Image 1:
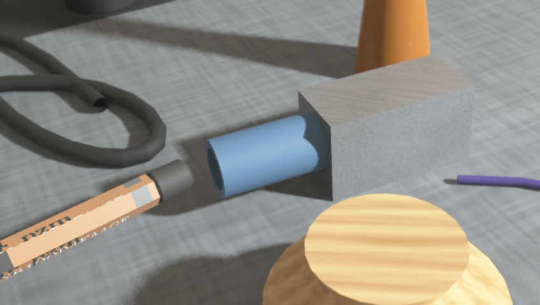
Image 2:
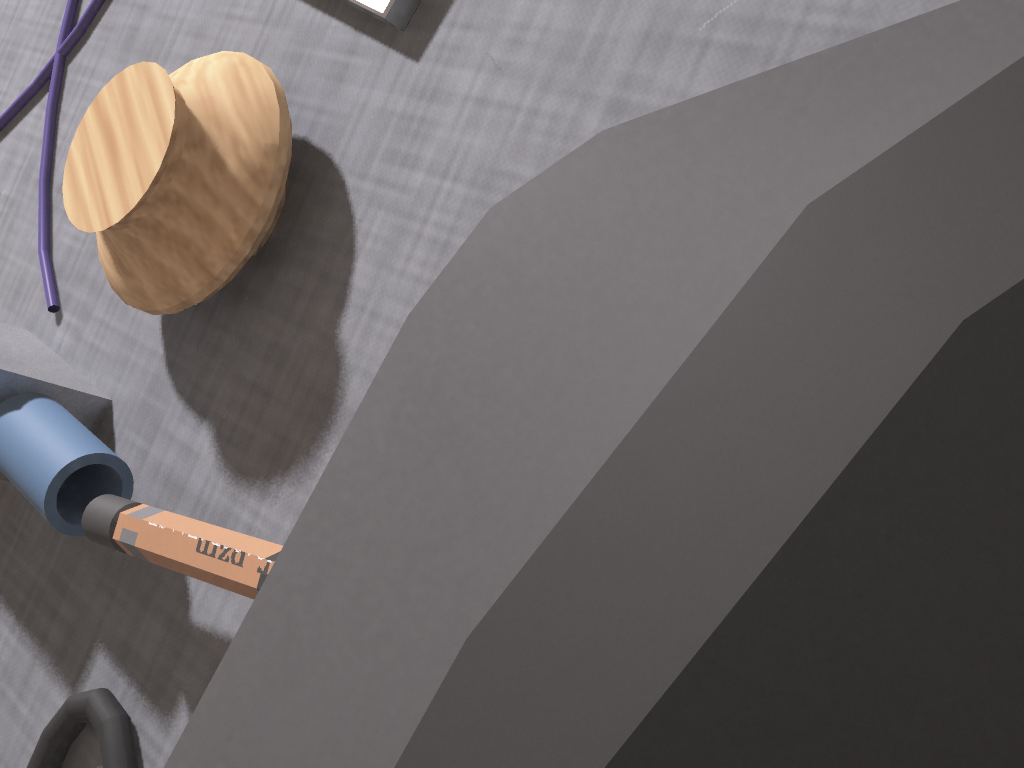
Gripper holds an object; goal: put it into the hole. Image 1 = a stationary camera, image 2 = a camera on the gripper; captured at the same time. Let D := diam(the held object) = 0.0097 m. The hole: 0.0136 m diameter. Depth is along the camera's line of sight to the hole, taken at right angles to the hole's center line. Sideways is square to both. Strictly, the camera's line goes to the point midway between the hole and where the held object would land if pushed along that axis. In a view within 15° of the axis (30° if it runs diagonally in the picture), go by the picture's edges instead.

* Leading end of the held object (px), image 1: (186, 172)
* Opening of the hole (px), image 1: (214, 169)
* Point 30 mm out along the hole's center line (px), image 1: (116, 197)
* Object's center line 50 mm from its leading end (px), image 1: (26, 248)
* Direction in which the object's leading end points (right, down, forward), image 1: [0.79, -0.39, 0.47]
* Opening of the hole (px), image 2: (90, 494)
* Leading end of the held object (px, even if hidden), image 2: (102, 518)
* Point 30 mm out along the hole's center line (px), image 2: (160, 564)
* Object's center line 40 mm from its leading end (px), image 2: (224, 558)
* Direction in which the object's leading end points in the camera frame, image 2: [-0.76, -0.10, 0.64]
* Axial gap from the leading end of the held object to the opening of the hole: 0.0083 m
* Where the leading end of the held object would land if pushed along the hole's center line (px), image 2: (84, 499)
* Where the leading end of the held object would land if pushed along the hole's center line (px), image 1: (213, 165)

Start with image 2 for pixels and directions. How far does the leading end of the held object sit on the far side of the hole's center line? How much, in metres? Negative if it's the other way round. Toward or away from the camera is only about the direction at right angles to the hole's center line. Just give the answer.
-0.0001

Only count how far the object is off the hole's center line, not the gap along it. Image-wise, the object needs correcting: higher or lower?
Higher

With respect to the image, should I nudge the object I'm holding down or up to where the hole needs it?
up

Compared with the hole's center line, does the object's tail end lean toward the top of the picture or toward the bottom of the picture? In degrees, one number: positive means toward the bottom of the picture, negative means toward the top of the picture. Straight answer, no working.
-14

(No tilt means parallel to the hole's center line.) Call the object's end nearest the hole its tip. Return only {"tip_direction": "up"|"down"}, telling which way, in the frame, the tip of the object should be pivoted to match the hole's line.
{"tip_direction": "up"}

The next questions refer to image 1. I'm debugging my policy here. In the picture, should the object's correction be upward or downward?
Downward

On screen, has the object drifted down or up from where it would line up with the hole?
Up
